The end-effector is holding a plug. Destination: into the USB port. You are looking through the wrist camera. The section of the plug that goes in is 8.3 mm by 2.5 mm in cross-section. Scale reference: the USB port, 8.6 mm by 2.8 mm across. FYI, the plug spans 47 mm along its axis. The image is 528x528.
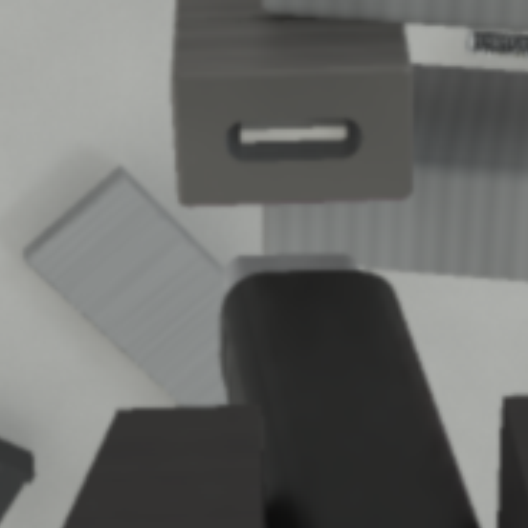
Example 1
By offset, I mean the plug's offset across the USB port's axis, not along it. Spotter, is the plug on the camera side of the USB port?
No

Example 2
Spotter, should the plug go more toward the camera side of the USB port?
Yes

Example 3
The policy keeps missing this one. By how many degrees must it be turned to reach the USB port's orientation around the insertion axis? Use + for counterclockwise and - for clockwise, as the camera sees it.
5°

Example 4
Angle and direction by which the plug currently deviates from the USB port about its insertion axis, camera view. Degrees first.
5° clockwise

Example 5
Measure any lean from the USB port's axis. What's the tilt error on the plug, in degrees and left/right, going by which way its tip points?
6° left

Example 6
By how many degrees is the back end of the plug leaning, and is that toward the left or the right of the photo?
6°, toward the right.

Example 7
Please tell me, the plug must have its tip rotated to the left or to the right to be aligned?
To the right.
